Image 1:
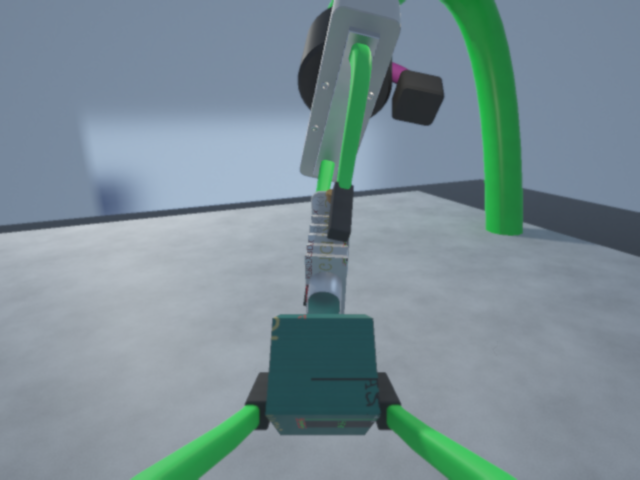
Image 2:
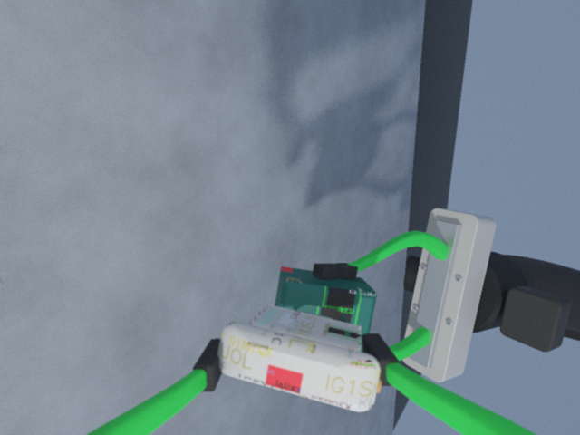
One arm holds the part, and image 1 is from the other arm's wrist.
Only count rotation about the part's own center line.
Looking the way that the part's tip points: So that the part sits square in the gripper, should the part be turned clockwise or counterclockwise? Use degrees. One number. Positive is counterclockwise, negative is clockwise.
12

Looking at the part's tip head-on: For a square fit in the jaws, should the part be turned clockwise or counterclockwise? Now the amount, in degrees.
12° clockwise

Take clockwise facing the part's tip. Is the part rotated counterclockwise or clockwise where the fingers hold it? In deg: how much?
12° counterclockwise

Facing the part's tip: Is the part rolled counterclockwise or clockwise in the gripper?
counterclockwise
